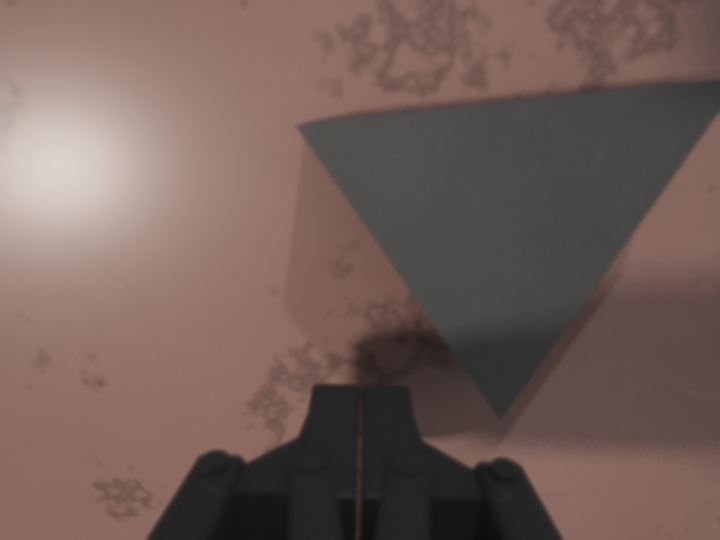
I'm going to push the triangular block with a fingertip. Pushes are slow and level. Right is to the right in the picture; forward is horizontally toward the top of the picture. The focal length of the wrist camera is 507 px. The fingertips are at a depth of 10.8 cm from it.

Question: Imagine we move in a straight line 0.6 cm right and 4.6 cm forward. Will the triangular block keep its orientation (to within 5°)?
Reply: No.

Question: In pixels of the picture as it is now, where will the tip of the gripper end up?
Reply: (395, 219)
